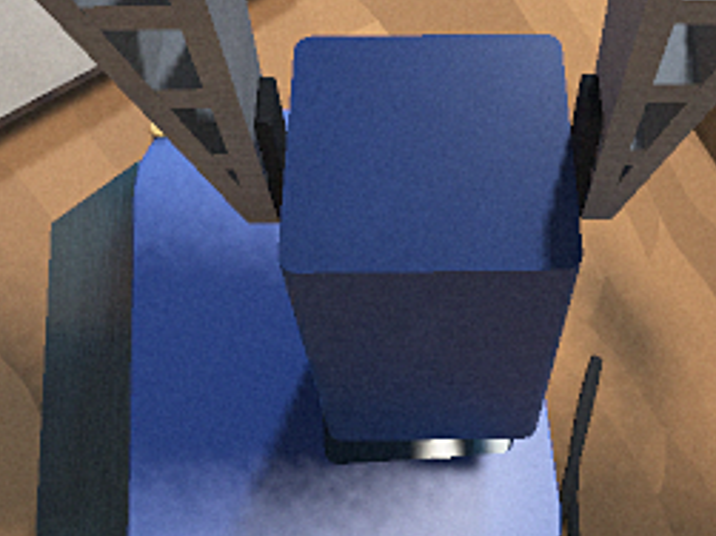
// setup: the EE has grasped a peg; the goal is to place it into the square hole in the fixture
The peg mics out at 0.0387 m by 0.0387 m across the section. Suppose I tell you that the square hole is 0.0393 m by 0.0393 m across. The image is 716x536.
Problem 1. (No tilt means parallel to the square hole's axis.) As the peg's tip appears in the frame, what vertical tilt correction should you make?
Tip tilted up

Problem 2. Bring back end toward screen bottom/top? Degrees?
Toward screen bottom, 8°

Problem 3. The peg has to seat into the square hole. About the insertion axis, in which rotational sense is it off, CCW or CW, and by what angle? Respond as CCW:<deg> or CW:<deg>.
CW:6

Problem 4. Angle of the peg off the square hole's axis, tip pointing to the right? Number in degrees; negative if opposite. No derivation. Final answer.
12

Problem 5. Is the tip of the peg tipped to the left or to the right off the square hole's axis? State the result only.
Right
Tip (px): (431, 342)
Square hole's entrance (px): (413, 363)
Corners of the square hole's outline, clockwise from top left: (315, 276), (492, 272), (514, 452), (325, 465)
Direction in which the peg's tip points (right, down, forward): [0.00, 0.51, 0.86]
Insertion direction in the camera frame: [-0.21, 0.38, 0.90]
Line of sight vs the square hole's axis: 18°
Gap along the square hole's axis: 17.3 mm
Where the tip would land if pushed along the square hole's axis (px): (414, 363)
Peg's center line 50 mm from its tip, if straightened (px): (501, 254)
